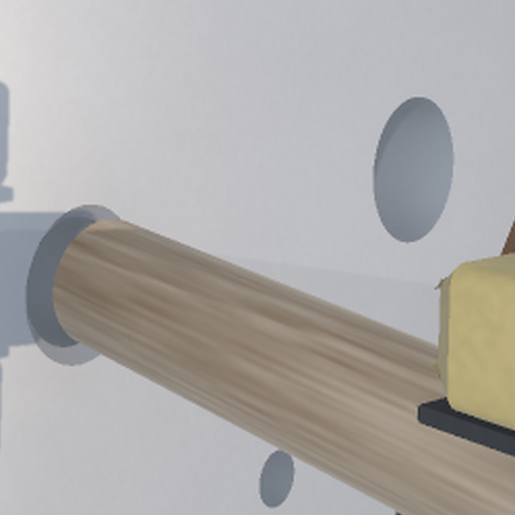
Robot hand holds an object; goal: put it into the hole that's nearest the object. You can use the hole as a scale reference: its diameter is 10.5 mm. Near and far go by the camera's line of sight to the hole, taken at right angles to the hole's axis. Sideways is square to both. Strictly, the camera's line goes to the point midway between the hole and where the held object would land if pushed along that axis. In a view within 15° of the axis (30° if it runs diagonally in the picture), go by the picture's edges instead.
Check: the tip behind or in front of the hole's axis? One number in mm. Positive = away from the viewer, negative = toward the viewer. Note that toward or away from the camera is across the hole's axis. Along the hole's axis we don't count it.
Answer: 0
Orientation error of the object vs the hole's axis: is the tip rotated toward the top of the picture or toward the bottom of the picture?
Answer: up
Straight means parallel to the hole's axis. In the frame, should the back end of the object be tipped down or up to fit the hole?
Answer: up
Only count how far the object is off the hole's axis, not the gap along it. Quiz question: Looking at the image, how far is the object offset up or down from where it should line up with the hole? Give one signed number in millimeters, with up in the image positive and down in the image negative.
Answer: +1 mm
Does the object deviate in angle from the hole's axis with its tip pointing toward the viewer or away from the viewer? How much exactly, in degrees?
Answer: away, 7°
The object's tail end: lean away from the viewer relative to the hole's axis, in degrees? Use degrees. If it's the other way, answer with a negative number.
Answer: -7
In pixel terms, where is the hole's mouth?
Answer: (83, 284)
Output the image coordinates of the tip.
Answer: (104, 282)
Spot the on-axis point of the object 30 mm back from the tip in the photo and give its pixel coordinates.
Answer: (411, 423)
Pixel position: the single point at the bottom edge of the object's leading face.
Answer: (84, 344)
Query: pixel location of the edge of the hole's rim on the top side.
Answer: (99, 220)
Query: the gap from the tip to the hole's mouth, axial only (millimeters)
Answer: 2 mm
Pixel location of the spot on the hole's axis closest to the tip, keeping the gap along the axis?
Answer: (100, 289)
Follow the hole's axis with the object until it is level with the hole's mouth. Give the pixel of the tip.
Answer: (86, 276)
